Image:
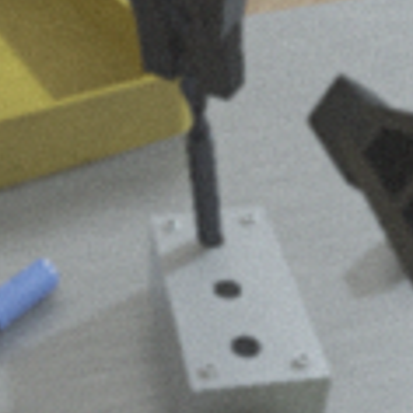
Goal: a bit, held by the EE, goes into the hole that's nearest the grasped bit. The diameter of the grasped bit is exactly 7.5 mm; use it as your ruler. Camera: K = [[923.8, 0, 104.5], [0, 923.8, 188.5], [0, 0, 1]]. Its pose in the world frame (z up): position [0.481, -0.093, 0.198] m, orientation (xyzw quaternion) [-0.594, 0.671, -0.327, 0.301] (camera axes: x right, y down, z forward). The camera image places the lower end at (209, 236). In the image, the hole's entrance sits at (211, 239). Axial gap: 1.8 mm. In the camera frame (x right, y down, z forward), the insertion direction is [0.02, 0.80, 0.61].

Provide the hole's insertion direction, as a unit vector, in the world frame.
[0.00, 0.00, -1.00]

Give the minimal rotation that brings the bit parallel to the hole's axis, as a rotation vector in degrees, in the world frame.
[9, 8, 0]

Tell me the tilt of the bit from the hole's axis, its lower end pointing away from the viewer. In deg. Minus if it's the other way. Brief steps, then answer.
Lower end at (209, 236)
50 mm back along its center line: (195, 101)
If it were straight, that would be at (220, 81)
The difference has a component of 17.6 px toward the viewer
At about 2.12 px/mm, that's 17.6 / 2.12 = 8.3 mm
Its tail end leans asin(8.3 / 50) = 10° that way, so its lower end points away from the viewer
Answer: 10

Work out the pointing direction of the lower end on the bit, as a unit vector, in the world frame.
[0.13, -0.15, -0.98]

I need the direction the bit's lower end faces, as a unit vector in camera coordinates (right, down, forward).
[0.15, 0.69, 0.71]

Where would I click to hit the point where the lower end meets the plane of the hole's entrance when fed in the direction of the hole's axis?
(209, 241)
